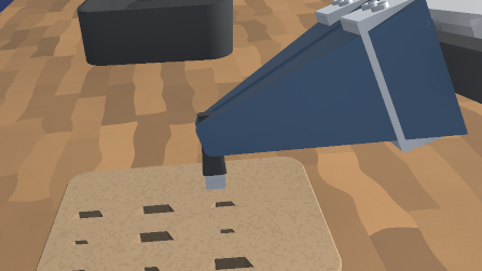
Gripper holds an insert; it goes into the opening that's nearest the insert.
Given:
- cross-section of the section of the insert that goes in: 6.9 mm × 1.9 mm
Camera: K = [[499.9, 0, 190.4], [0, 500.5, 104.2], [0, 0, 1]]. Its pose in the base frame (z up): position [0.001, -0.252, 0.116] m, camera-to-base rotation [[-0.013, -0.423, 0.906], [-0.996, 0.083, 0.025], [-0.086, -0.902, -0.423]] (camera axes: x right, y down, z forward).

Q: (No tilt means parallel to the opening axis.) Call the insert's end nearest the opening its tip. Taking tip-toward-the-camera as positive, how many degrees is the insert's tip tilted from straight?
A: 11 degrees
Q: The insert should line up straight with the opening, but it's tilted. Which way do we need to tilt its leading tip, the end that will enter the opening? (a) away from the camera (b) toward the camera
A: a
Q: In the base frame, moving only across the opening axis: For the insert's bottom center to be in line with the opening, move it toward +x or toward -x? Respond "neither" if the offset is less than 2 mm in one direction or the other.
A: neither
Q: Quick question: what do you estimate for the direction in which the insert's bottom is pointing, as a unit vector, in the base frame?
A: [-0.20, -0.01, -0.98]
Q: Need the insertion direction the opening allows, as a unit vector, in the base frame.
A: [0.00, 0.00, -1.00]
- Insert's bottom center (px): [216, 188]
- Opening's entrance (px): [223, 203]
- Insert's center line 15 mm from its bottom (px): [212, 147]
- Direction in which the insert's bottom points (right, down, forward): [0.09, 0.97, 0.24]
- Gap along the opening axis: 6.8 mm
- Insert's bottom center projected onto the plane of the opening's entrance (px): [217, 204]
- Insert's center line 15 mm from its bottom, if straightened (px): [213, 151]
